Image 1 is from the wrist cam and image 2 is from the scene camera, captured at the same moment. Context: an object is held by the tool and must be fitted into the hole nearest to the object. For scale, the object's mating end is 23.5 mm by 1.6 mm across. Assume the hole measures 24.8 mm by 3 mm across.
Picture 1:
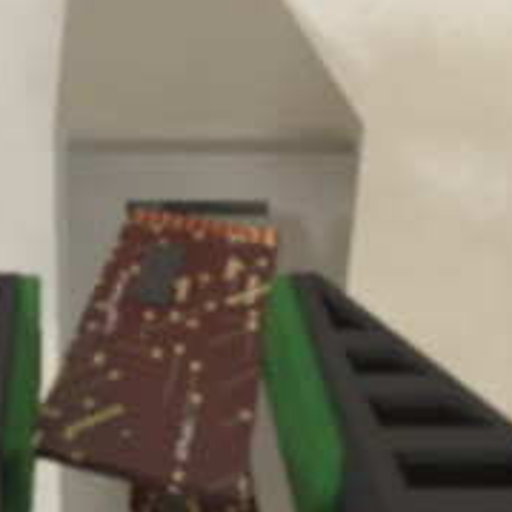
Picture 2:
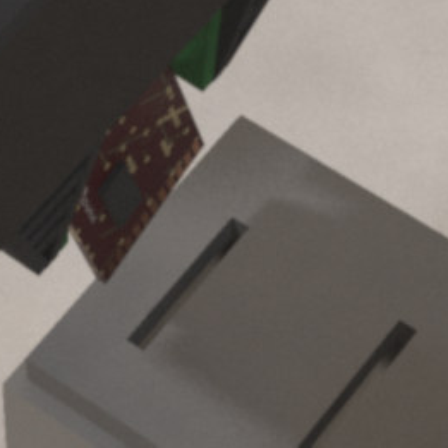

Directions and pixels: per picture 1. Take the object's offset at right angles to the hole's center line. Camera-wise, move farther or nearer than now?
Farther

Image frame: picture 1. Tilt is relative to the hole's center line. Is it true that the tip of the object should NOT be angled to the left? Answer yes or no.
no

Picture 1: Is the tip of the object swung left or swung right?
It's swung right.

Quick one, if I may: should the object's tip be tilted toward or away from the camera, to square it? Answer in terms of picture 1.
Toward
